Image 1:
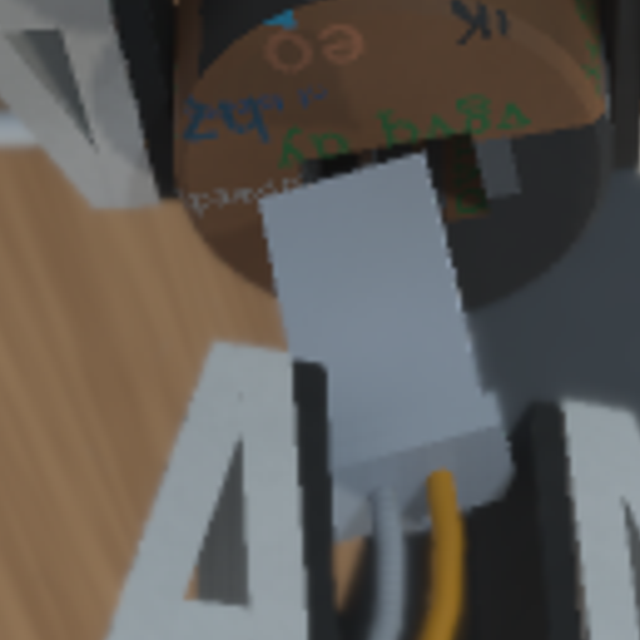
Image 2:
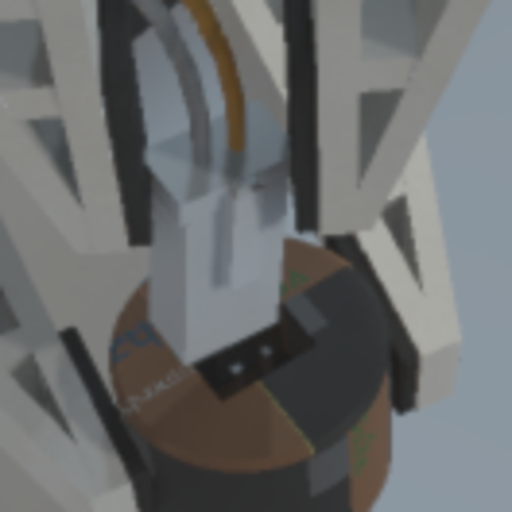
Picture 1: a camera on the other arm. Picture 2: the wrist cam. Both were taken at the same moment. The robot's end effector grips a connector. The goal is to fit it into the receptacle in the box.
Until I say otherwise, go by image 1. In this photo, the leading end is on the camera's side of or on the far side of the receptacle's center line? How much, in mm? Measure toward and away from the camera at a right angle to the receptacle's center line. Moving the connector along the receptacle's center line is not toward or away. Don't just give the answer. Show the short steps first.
Image 1: leading end at (351, 208), receptacle at (394, 188)
Image 2: leading end at (213, 323), receptacle at (249, 348)
Let g be the gap along the axis, d the offset away from image 1's camera, and s the offset to the right in image 1
s ≈ -2.4 mm
In image 1 it looks 0.9 mm out along the axis: 0.73 g + 0.69 d + 0.01 s = 0.9
In image 2 it looks 2.4 mm out along the axis: 0.6 g - 0.77 d + 0.2 s = 2.4
Solving: g = 2.8 mm, d = -1.6 mm
Answer: Camera's side, 1.6 mm
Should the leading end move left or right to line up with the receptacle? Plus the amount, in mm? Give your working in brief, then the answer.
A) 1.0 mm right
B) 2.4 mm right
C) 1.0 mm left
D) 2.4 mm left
Leading end at (351, 208), receptacle at (394, 188)
Gap along the axis ≈ 2.8 mm
Pushed straight in, it lands at (350, 167)
Its miss has a component of 43.5 px left
Scale that way ≈ 18.3 px/mm
Offset = 43.5 / 18.3 = 2.4 mm
Answer: B
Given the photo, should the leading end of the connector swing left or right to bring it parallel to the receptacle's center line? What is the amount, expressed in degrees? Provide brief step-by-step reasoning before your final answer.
Leading end at (351, 208)
10 mm back along its center line: (383, 356)
If it were straight, that would be at (354, 359)
The difference has a component of 28.4 px right
At about 19.16 px/mm, that's 28.4 / 19.16 = 1.5 mm
Its back end leans asin(1.5 / 10) = 9° that way, so its leading end points left
Answer: Right, 9°
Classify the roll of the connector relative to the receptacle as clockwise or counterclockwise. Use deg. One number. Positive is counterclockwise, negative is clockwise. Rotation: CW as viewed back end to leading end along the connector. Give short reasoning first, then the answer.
Across its leading end, its midline runs from (271, 230) to (432, 184)
Matched to the receptacle, that would run from (271, 231) to (432, 184)
So it's rolled about 0°
Answer: 0
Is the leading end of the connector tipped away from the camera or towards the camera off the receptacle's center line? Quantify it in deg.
0°
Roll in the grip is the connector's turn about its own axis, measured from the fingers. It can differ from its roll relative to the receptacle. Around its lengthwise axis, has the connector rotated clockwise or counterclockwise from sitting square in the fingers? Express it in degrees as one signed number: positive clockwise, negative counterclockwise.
-30
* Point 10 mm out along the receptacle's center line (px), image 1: (399, 335)
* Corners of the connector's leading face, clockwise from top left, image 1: (258, 194), (422, 147), (441, 220), (284, 265)
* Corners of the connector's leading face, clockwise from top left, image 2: (149, 322), (241, 279), (276, 324), (184, 368)
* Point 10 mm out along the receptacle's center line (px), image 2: (238, 270)
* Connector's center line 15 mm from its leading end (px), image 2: (218, 186)
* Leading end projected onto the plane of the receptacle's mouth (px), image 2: (217, 344)
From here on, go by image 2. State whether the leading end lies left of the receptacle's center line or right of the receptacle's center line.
Left
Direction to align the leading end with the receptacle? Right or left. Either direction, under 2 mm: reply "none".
Right
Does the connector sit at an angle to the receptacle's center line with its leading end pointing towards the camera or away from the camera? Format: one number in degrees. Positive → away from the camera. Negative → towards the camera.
-3
